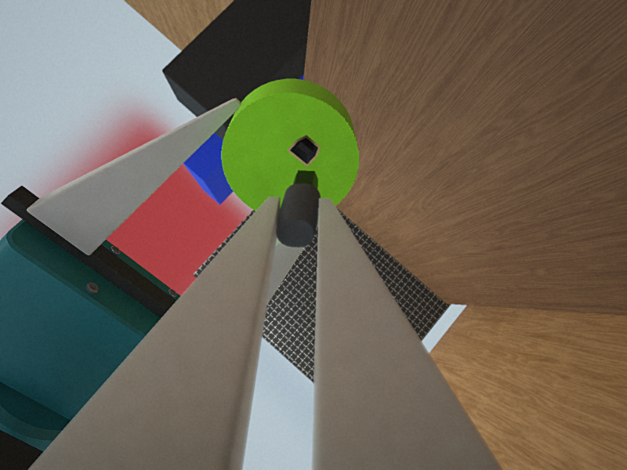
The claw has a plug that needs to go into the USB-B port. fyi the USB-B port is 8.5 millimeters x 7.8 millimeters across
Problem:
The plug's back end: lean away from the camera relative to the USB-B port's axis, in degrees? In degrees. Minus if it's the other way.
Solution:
0
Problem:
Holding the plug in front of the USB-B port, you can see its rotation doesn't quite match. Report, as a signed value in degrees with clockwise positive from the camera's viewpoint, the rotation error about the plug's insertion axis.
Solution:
-41 degrees
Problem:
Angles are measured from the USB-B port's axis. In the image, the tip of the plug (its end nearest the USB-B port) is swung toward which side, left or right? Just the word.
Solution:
right
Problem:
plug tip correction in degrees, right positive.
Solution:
-5
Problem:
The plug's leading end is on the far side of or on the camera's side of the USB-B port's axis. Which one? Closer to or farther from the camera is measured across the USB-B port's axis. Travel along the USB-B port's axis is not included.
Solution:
Far side
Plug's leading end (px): (306, 180)
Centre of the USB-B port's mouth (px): (305, 150)
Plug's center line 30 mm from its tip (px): (296, 227)
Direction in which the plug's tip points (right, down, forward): [0.08, -0.54, 0.84]
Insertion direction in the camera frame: [0.00, -0.54, 0.84]
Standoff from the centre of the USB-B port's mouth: 19.2 mm
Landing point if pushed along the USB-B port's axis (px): (307, 157)
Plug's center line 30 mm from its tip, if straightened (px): (305, 226)
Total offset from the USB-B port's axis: 3.0 mm
